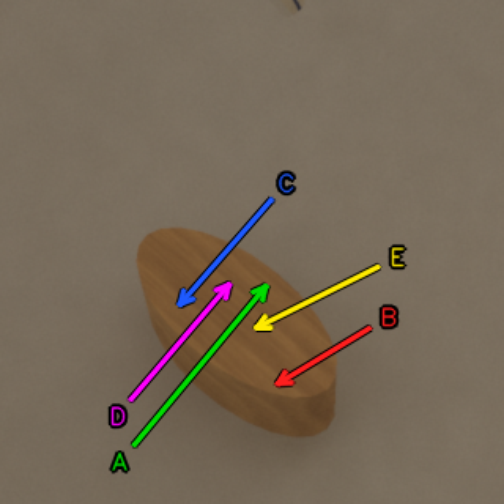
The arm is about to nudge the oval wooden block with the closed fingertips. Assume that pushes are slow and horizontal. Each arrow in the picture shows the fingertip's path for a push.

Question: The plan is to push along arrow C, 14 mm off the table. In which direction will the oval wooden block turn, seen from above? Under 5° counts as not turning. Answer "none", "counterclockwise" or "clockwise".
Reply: counterclockwise
